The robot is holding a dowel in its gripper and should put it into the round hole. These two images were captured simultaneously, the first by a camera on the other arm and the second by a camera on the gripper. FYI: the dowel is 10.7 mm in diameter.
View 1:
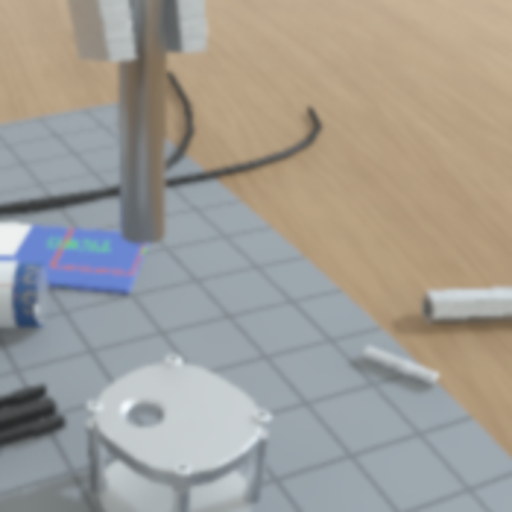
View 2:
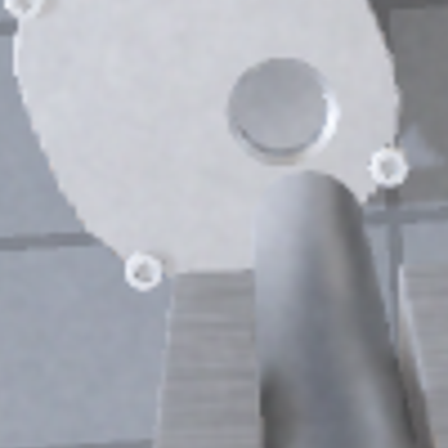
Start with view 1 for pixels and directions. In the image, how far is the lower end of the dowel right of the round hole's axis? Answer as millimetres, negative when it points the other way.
-0.1
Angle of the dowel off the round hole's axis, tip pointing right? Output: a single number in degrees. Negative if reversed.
-1
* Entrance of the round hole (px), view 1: (144, 412)
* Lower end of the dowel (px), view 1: (142, 234)
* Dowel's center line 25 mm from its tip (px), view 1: (142, 140)
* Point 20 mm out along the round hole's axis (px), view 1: (144, 356)
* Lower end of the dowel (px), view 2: (307, 226)
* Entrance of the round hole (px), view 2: (282, 112)
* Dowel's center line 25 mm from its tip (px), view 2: (317, 302)
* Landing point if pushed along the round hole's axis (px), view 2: (282, 112)
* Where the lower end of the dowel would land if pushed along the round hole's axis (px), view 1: (144, 412)
